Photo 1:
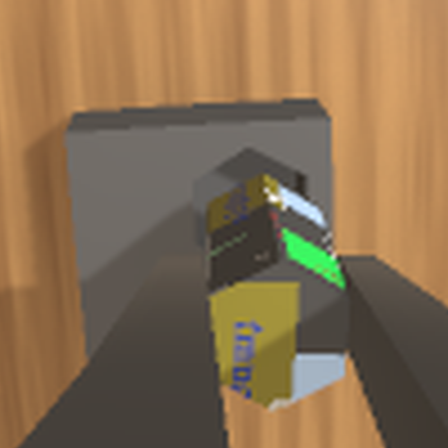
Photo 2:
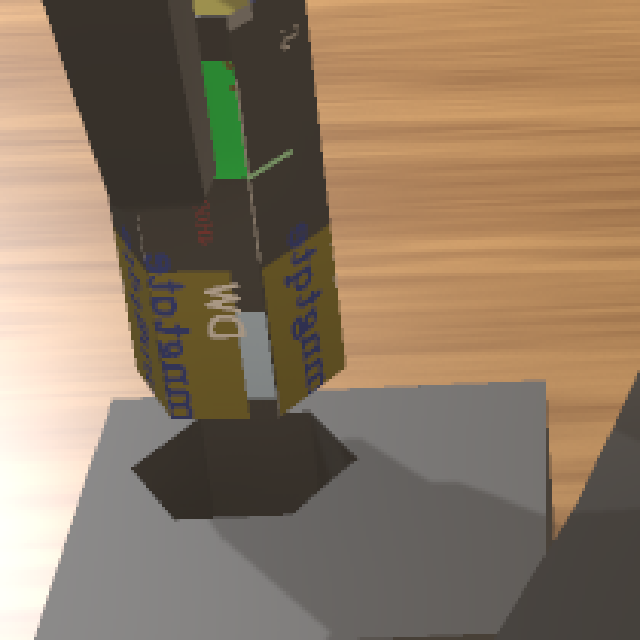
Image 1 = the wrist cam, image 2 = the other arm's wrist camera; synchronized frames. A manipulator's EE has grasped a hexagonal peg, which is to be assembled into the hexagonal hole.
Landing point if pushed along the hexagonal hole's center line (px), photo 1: (255, 215)
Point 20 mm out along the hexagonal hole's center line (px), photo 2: (226, 329)

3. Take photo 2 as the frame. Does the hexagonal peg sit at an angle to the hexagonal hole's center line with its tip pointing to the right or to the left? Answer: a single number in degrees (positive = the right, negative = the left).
0

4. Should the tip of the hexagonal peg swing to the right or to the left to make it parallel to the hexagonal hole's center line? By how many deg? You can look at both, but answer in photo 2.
0 deg
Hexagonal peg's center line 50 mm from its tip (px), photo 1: (275, 330)
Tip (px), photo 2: (241, 368)
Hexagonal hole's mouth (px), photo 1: (251, 210)
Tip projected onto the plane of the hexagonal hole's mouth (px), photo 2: (253, 459)

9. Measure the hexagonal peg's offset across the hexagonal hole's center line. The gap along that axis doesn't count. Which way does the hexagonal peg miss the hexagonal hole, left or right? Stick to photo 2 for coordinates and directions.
right

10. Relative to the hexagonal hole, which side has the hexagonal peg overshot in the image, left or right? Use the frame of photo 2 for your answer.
Right
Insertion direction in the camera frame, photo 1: [-0.01, -0.39, 0.92]
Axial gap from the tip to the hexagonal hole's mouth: 14 mm

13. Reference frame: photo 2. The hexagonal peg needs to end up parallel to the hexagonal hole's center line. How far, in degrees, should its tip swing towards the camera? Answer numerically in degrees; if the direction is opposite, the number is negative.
2
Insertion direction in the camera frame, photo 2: [0.04, 0.87, 0.49]
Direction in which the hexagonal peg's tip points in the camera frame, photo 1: [0.03, -0.39, 0.92]
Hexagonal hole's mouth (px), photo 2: (244, 463)
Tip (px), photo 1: (261, 234)

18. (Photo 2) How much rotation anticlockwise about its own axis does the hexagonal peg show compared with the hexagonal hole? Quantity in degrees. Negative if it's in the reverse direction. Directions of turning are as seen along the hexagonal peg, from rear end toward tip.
-4

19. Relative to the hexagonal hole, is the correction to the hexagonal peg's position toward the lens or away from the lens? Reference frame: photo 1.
Toward the lens
